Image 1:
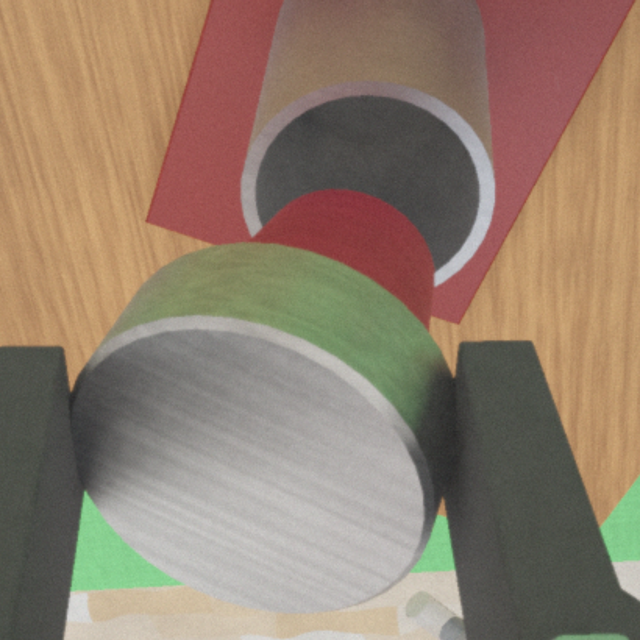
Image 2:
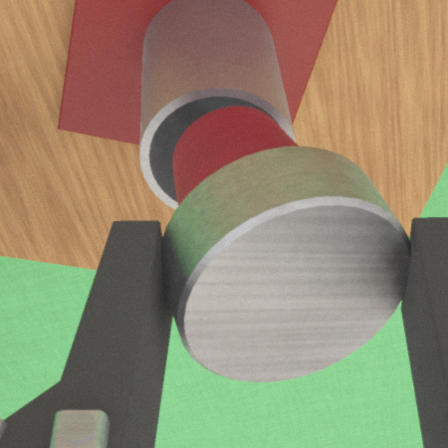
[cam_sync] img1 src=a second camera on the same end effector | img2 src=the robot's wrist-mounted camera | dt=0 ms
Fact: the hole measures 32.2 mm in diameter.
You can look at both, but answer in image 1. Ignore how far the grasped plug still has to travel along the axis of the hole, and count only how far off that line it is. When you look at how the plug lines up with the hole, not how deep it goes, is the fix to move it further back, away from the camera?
No

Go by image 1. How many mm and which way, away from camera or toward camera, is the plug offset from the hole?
6.1 mm away from the camera.

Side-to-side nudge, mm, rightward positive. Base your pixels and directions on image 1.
1.9 mm

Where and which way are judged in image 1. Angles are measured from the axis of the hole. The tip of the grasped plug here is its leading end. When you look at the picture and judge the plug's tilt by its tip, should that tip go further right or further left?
The tip should go further left.
